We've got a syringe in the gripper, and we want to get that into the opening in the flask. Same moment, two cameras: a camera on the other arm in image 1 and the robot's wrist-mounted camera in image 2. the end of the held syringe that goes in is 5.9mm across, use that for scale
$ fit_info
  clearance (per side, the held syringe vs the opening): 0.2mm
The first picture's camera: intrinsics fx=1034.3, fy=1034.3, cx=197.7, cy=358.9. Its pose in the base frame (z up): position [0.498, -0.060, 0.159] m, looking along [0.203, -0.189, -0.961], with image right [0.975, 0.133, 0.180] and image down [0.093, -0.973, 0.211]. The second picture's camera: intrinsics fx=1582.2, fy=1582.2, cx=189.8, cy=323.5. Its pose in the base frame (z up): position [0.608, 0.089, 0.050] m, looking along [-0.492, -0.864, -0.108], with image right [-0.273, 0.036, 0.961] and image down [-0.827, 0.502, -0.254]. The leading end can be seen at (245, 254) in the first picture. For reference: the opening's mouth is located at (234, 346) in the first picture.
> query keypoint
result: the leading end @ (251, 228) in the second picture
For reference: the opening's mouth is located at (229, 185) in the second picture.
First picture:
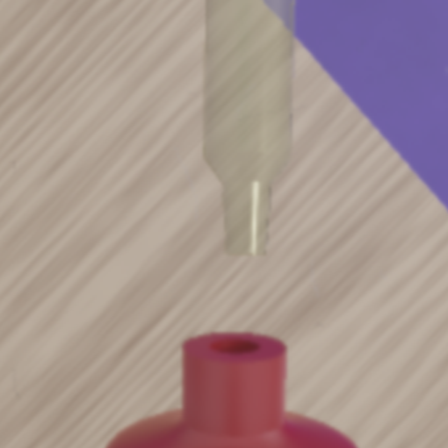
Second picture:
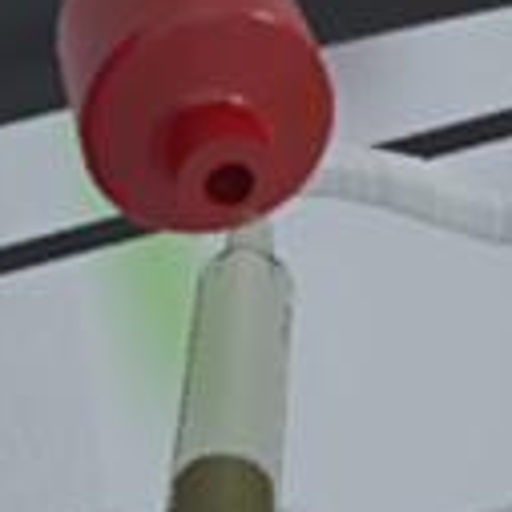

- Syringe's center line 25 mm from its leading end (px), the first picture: (249, 39)
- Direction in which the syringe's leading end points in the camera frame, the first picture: [-0.01, 1.00, 0.06]

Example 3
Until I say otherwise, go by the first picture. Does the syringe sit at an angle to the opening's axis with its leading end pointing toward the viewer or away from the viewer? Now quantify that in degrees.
Toward, 15 degrees

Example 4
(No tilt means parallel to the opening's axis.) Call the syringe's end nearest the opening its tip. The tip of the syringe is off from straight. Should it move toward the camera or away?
away
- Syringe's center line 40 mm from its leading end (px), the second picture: (226, 469)
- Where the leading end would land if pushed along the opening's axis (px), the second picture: (232, 176)
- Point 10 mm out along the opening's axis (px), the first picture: (236, 265)
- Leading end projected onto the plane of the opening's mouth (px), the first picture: (243, 347)

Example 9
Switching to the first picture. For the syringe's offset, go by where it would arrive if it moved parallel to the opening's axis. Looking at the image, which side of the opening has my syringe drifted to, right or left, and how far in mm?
Right, 1 mm

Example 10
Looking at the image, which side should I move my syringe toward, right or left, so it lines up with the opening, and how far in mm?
Left, 1 mm

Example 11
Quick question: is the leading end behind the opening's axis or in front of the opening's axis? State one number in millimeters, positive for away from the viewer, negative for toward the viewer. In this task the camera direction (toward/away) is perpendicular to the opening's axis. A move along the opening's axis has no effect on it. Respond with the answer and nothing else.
0
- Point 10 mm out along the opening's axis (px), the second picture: (245, 230)
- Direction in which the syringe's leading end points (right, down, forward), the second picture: [0.09, -0.61, 0.79]

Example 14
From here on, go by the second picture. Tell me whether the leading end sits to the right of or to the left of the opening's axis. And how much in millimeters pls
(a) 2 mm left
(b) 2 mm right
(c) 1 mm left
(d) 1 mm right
d

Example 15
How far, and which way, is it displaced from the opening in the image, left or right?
1 mm right

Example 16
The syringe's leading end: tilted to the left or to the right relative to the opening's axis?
Right

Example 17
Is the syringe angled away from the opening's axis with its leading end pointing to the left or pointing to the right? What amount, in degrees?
Right, 14 degrees
